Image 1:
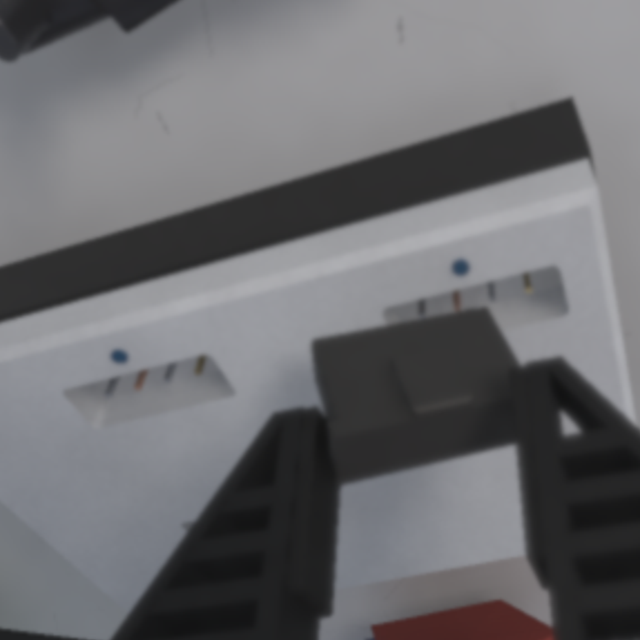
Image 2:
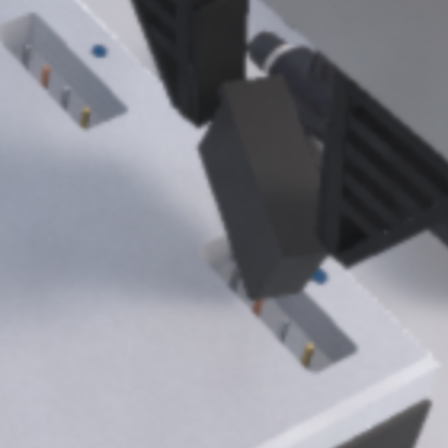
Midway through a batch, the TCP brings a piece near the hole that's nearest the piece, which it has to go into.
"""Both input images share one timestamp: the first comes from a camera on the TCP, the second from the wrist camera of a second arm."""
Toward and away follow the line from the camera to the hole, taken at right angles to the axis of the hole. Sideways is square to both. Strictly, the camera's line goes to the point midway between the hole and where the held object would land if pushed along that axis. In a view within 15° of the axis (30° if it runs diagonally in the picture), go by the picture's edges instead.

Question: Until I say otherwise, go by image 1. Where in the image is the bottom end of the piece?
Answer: (401, 343)
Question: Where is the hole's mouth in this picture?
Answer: (475, 312)
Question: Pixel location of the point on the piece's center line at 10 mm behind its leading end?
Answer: (429, 407)
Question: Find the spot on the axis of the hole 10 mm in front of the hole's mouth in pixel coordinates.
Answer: (481, 372)
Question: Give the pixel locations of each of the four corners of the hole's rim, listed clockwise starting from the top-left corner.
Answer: (379, 309), (559, 263), (570, 314), (400, 355)
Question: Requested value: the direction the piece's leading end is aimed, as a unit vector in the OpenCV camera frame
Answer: [-0.31, -0.70, 0.65]
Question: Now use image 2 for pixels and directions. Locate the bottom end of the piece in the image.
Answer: (248, 218)
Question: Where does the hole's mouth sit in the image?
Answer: (276, 298)
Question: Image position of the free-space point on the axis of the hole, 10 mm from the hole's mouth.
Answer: (294, 240)
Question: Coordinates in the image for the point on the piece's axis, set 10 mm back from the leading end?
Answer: (272, 180)
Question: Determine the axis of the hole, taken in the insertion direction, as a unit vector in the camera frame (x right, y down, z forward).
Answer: [-0.05, 0.76, 0.65]
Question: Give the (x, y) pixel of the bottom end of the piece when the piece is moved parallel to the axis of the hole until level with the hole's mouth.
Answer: (241, 244)
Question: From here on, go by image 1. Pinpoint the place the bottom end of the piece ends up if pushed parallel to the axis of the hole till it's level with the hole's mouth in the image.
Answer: (401, 317)
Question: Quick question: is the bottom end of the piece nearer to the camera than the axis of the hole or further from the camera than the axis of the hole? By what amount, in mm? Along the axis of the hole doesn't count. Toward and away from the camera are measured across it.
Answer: 0.4 mm further
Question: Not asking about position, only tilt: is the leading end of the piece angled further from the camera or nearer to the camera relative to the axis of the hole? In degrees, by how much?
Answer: 3° nearer
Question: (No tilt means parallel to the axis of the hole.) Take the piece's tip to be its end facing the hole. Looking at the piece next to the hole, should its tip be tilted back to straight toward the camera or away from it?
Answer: Its tip should be tilted back away from the camera.
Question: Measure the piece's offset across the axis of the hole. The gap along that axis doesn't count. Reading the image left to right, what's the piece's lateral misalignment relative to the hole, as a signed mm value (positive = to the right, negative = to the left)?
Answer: -8.4 mm
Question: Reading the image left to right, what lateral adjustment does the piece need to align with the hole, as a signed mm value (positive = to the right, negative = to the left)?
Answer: +8.4 mm
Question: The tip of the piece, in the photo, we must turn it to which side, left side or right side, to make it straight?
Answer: right
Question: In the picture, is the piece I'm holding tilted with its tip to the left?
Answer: Yes
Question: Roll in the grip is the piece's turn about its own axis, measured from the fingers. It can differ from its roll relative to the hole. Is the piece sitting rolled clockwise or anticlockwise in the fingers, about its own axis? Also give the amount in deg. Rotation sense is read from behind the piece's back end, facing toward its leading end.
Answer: 19° clockwise
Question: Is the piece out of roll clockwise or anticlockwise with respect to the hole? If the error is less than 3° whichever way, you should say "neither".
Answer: clockwise
